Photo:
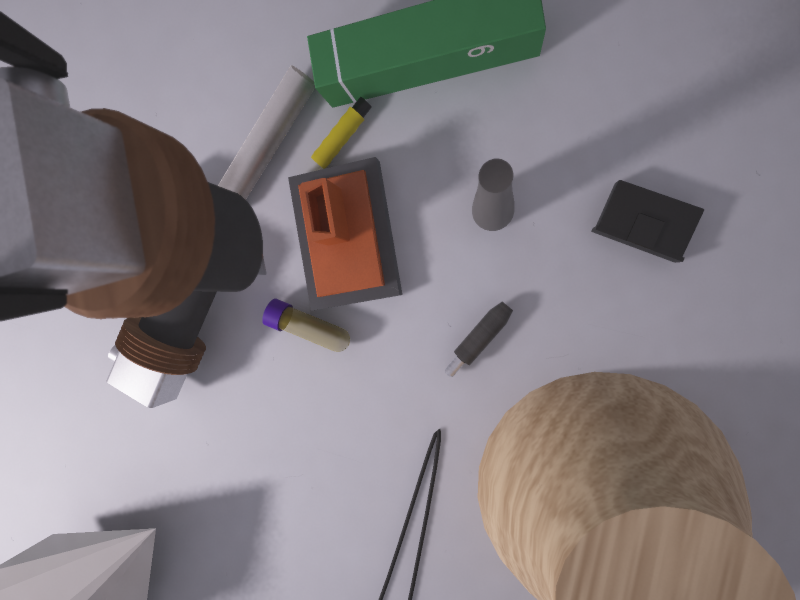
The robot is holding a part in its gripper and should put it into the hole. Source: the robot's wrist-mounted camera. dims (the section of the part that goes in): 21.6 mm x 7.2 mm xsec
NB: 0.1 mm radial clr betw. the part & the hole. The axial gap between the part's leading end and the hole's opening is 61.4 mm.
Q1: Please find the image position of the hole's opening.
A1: (317, 209)

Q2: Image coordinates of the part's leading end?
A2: (251, 245)

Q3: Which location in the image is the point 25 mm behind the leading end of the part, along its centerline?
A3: (200, 235)

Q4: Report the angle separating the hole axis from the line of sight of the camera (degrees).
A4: 23

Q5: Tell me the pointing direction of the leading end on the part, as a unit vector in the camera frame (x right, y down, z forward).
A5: [0.25, 0.00, 0.97]

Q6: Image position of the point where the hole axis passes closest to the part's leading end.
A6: (249, 179)

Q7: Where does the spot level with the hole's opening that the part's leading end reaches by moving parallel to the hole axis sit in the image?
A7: (319, 256)

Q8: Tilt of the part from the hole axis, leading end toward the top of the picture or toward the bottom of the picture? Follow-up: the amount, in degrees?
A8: 1° down

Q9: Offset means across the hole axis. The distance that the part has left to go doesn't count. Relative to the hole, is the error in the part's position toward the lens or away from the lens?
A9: Toward the lens

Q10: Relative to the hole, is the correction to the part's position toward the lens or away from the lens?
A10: Away from the lens

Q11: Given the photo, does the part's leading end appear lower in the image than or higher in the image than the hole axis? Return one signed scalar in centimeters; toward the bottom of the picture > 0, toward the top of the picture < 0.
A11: 2.0

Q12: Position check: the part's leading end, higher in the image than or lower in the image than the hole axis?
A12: lower

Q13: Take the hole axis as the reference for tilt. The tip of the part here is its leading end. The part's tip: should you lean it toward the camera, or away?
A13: away
